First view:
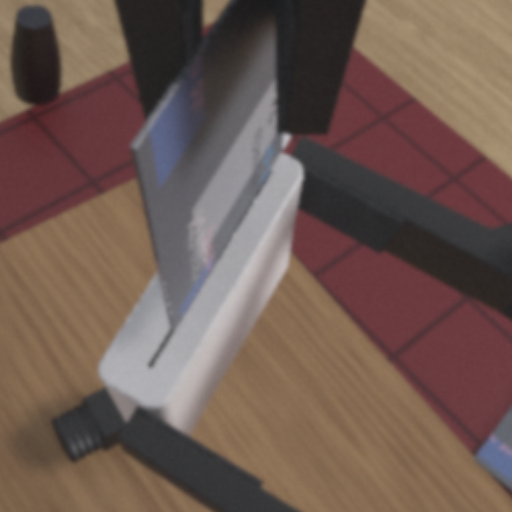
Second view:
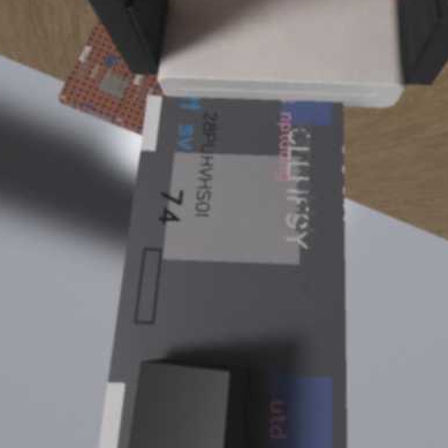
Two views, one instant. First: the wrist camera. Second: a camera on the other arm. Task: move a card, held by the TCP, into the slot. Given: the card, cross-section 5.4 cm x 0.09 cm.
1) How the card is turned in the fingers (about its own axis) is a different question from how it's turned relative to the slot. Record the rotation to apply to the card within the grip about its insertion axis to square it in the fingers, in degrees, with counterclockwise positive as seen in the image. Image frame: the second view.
+28°
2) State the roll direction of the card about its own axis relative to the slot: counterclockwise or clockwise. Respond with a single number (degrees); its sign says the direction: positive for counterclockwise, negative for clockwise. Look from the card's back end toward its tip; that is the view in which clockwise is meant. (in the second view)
+1
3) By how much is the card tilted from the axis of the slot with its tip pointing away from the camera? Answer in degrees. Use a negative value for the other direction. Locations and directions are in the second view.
0
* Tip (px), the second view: (245, 99)
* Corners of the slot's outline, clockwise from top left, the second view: (183, 87), (371, 94), (370, 95), (184, 88)
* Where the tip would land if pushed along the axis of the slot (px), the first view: (233, 233)
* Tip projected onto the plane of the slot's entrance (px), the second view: (245, 89)
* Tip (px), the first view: (233, 229)
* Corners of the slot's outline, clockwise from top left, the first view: (266, 172), (270, 174), (153, 364), (148, 361)
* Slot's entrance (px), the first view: (212, 263)
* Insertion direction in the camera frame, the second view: [0.04, -0.93, 0.36]
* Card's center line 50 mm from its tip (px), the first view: (233, 122)
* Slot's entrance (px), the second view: (277, 91)
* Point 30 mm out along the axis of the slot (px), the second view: (272, 199)
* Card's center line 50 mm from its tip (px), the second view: (233, 292)
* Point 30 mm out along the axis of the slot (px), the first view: (209, 211)
